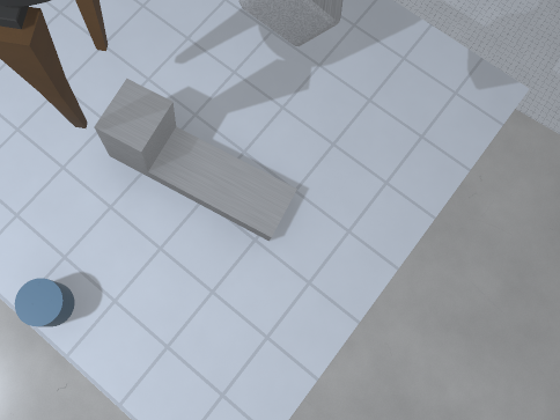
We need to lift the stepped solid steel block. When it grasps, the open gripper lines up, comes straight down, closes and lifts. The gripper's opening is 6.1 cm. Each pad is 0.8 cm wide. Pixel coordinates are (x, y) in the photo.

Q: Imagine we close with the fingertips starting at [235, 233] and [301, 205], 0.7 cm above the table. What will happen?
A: It slips out as the fingers close.
